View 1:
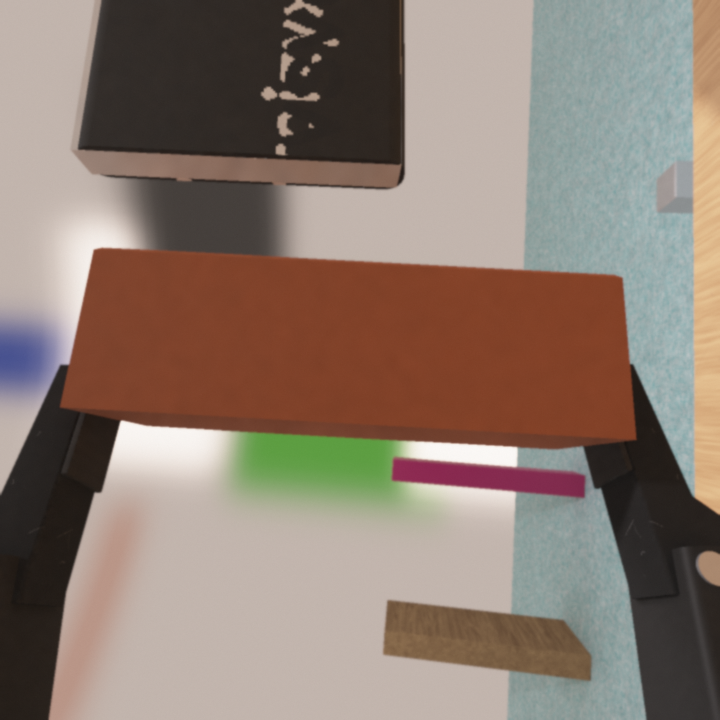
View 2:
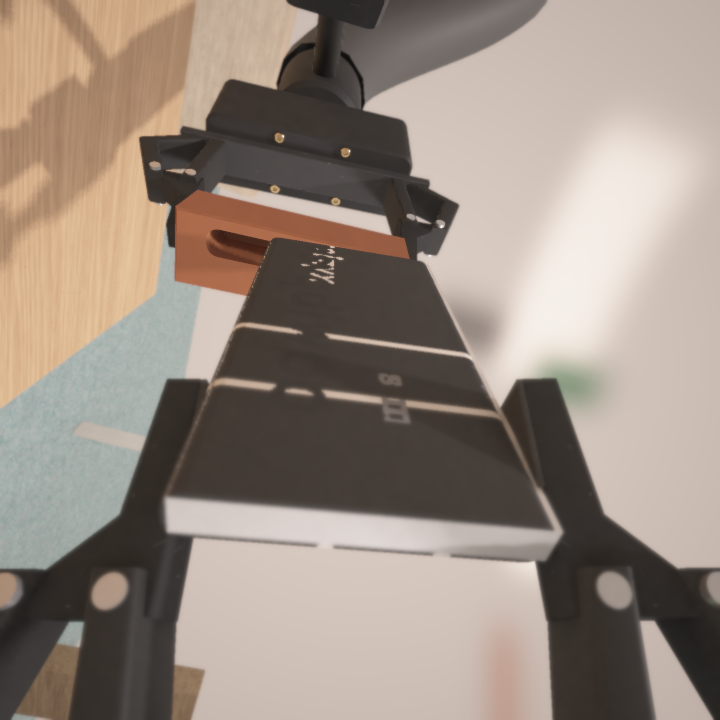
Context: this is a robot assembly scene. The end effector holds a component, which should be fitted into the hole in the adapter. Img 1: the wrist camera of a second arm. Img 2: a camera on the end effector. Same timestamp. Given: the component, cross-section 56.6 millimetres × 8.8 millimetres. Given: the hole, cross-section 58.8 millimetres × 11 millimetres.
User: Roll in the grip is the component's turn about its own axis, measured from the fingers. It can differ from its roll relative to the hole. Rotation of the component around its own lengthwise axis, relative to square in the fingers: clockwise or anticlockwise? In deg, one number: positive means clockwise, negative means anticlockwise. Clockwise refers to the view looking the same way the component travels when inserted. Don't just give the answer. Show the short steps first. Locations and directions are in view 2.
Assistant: Across its tip, its midline runs from (268, 248) to (425, 273)
Square in the fingers, that would run from (268, 262) to (428, 259)
So it's rolled about 10° clockwise
So: 10
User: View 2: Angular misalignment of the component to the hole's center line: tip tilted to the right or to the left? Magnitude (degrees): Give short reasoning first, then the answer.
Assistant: Tip at (348, 261)
50 mm back along its center line: (353, 324)
If it were straight, that would be at (344, 328)
The difference has a component of 7.3 px to the right
At about 3.81 px/mm, that's 7.3 / 3.81 = 1.9 mm
Its rear end leans asin(1.9 / 50) = 2° that way, so its tip points to the left
So: Left, 2°
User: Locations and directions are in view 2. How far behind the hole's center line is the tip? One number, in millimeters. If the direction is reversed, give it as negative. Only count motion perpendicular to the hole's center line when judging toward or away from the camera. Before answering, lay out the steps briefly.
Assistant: View 2: tip at (348, 261), hole at (283, 257)
View 1: tip at (245, 169), hole at (375, 283)
Let g be the gap along the axis, d the offset away from view 2's camera, and s the offset to the right in view 2
s ≈ 23.6 mm
In view 2 it looks -8.5 mm out along the axis: 0.37 g + 0.91 d - 0.16 s = -8.5
In view 1 it looks 18.8 mm out along the axis: 0.92 g - 0.4 d - 0.02 s = 18.8
Solving: g = 15.9 mm, d = -11.6 mm
So: -11.6
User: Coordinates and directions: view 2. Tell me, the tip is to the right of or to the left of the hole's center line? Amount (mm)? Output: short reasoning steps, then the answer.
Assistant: Tip at (348, 261), hole at (283, 257)
Gap along the axis ≈ 15.8 mm
Pushed straight in, it lands at (349, 246)
Its miss has a component of 62.1 px to the right
Scale that way ≈ 2.63 px/mm
Offset = 62.1 / 2.63 = 23.6 mm
So: Right, 23.6 mm
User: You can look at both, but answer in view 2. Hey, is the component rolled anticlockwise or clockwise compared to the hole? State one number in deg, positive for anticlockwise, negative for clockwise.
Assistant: 3
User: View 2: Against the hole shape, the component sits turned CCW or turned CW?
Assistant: CCW
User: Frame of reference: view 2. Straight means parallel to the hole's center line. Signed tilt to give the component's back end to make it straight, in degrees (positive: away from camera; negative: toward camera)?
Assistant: +2°
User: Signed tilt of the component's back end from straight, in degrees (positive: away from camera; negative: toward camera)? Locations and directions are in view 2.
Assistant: -2°
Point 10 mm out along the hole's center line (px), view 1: (378, 236)
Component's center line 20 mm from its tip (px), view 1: (252, 73)
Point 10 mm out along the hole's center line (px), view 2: (279, 267)
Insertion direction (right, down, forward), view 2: [0.00, -0.54, 0.84]
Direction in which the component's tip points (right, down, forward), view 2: [-0.05, -0.52, 0.85]
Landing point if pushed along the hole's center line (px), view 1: (234, 251)
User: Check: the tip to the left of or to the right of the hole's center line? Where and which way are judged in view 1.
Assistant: Left
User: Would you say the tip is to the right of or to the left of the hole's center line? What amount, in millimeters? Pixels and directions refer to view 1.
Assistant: Left, 25.5 mm
